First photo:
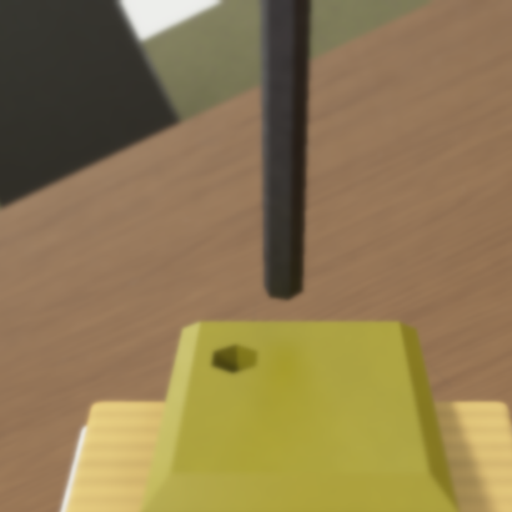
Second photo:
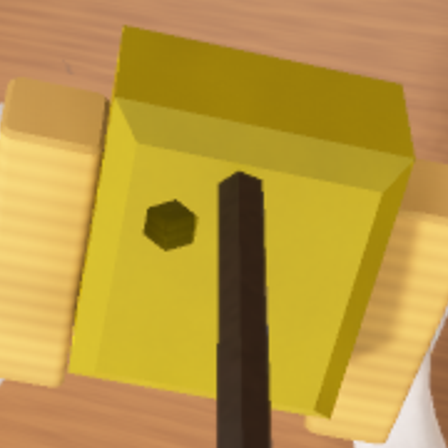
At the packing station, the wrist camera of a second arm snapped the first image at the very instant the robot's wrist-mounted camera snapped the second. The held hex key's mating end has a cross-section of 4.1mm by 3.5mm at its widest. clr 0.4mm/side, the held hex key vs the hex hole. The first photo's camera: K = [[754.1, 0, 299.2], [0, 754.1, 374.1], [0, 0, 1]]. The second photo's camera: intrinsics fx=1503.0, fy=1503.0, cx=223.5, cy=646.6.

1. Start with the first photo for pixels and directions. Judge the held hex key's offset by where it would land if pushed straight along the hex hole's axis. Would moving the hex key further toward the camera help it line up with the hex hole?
Yes
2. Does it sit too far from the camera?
Yes.
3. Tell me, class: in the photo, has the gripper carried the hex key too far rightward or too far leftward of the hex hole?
It has carried it too far rightward.
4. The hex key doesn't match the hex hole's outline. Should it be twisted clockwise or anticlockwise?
clockwise
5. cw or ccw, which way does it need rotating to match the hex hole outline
cw
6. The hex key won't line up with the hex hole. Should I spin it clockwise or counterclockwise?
Spin it 18° clockwise.
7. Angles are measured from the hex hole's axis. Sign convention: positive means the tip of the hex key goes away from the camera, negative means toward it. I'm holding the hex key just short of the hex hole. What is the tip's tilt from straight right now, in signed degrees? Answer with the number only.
4
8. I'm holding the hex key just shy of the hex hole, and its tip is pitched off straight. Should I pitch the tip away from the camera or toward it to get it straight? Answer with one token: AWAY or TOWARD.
TOWARD
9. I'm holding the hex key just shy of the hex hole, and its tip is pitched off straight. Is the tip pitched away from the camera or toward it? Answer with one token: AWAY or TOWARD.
AWAY
